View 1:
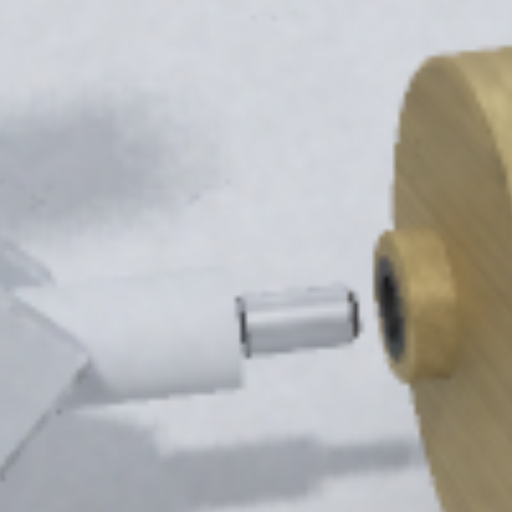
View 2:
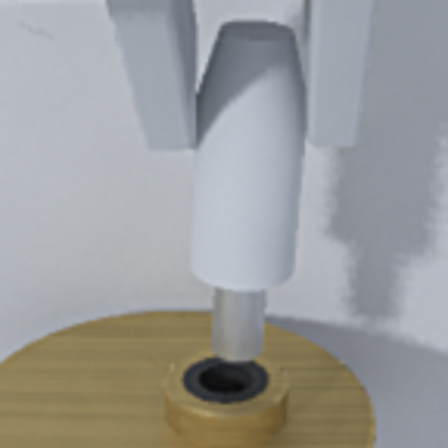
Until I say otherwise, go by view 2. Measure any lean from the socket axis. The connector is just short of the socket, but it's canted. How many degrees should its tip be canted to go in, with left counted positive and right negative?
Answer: -3°
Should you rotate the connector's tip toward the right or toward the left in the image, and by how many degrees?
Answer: Toward the right, 3°
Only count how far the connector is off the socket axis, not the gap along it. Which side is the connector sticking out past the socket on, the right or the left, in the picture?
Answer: right
